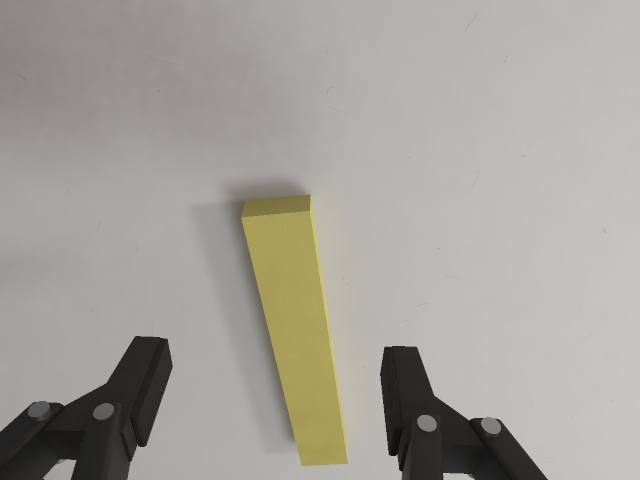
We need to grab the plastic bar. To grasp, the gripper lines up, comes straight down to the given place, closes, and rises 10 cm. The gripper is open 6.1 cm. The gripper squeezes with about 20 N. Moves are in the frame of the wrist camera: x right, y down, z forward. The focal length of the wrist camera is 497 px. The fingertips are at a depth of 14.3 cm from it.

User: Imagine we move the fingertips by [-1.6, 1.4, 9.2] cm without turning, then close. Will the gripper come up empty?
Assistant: Yes.
